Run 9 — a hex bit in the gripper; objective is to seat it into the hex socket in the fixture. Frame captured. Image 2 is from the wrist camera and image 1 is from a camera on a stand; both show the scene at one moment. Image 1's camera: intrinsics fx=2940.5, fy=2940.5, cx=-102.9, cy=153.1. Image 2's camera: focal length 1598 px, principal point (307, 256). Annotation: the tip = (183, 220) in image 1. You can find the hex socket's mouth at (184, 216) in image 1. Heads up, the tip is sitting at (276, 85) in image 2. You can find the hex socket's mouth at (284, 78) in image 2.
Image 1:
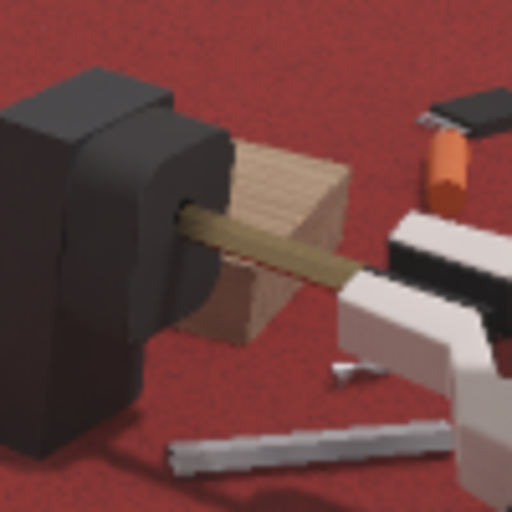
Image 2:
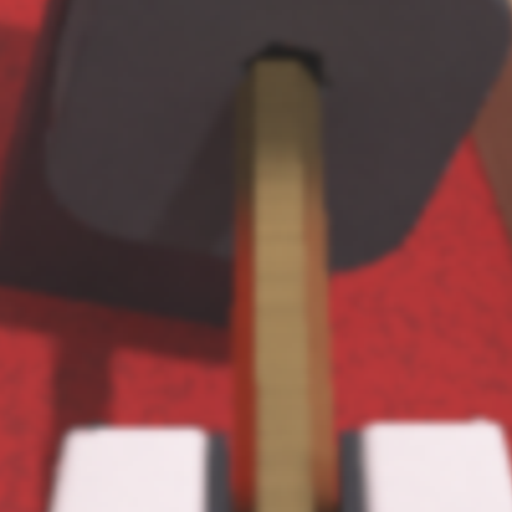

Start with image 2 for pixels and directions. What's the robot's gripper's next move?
Turn the hex bit 18° clockwise, as seen from its tail end. Move the hex bit 0.6 mm to the right and 0.6 mm toward the viewer. Then push it straight in.
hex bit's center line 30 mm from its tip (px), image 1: (324, 270)
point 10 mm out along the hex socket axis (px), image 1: (230, 232)
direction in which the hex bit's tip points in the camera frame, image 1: [-0.80, -0.28, 0.54]
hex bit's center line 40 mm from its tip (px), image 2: (284, 492)
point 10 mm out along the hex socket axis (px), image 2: (286, 164)
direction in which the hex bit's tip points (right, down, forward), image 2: [-0.03, -0.74, 0.67]
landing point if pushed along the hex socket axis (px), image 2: (276, 84)
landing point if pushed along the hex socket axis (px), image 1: (183, 220)
